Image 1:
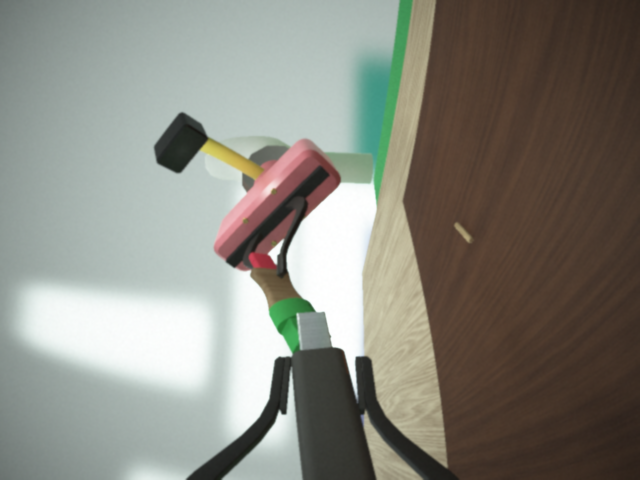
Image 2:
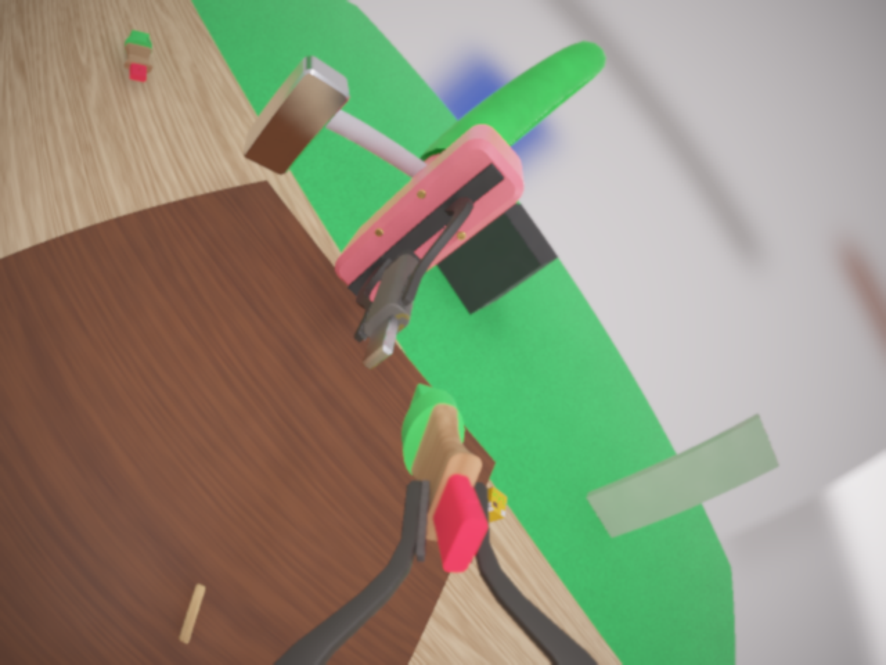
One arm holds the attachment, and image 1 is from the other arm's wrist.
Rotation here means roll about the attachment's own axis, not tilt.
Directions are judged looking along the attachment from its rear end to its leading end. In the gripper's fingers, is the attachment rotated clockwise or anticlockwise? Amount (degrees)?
clockwise, 18°

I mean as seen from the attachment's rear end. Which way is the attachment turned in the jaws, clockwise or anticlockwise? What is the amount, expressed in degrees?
clockwise, 18°
